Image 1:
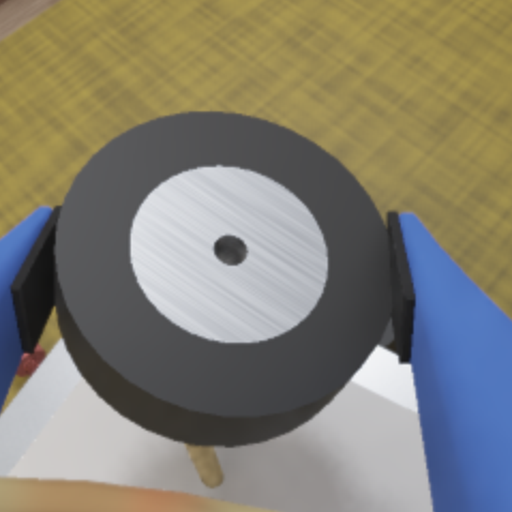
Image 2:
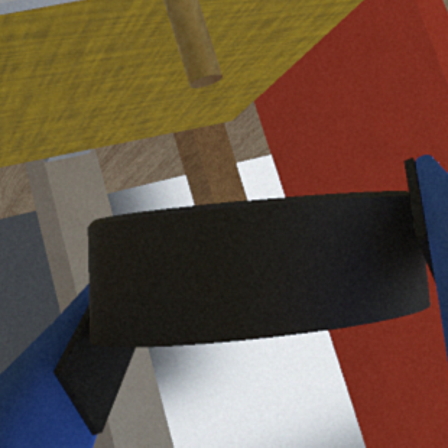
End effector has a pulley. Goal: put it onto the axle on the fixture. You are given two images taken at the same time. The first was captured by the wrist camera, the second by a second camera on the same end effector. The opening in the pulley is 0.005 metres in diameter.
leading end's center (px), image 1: (211, 298)
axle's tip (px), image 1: (194, 433)
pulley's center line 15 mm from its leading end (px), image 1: (228, 255)
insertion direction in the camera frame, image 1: [-0.02, 0.67, 0.74]
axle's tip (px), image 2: (206, 81)
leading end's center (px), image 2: (257, 207)
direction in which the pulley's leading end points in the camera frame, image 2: [-0.09, -0.97, 0.21]
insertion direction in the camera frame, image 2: [-0.33, -0.91, 0.25]
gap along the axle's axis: 16 mm
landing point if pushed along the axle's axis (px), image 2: (226, 108)
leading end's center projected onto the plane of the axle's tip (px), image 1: (220, 338)

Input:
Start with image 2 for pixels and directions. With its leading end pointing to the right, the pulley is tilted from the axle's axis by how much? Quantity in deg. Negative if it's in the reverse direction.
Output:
+14

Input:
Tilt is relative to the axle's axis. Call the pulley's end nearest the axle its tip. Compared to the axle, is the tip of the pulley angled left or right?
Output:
Right.

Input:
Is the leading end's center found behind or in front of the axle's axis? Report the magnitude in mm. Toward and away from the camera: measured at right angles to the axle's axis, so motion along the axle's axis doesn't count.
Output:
behind, 18 mm

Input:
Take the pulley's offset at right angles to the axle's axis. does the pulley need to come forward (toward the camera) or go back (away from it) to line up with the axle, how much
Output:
forward, 18 mm

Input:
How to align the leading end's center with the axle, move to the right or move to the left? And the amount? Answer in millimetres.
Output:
left, 2 mm

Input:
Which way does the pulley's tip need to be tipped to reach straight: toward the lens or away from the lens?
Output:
Away from the lens, by 5°.

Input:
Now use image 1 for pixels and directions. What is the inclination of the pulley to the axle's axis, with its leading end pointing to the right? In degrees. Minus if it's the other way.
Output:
-14
